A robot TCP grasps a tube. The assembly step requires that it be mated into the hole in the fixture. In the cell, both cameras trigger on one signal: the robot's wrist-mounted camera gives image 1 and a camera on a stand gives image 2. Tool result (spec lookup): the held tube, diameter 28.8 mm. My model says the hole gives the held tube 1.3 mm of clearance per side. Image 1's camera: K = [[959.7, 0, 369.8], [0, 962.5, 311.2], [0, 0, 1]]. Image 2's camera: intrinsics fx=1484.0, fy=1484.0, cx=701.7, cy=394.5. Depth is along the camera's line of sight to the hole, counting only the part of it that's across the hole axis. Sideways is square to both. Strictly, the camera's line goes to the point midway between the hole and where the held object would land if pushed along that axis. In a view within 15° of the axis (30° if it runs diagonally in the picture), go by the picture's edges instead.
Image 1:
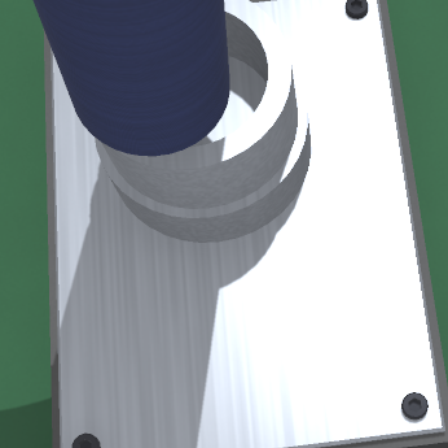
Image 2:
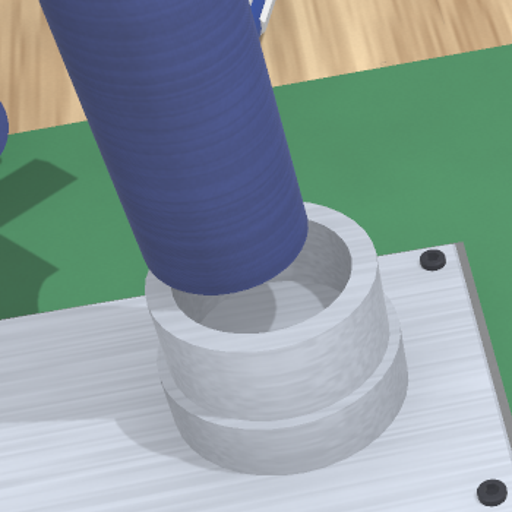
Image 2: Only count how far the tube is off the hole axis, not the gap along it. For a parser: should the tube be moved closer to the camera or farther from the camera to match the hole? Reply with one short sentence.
It should be moved closer to the camera.
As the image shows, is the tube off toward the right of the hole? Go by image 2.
No
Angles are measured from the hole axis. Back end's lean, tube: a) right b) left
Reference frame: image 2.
b
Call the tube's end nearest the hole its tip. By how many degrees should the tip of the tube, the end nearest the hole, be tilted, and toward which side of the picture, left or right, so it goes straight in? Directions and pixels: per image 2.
2° to the left
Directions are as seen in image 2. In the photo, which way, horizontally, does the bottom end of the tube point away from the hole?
Right
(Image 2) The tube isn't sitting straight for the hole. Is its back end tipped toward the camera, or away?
Toward
